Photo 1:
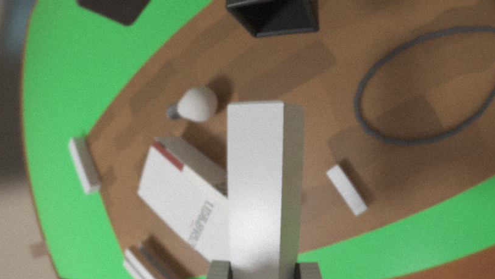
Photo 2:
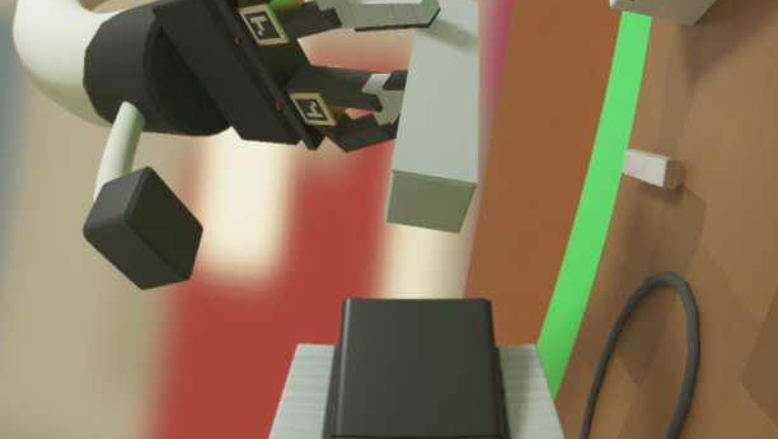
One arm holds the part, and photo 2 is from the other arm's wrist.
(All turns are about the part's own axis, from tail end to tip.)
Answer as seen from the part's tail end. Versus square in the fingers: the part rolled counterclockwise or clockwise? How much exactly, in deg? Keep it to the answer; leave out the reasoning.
Counterclockwise, 27 deg
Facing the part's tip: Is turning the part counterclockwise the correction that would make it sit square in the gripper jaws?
Yes
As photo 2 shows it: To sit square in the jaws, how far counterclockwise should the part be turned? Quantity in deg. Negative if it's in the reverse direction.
27
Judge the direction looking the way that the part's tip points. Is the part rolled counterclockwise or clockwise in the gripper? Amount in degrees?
Counterclockwise, 27 deg
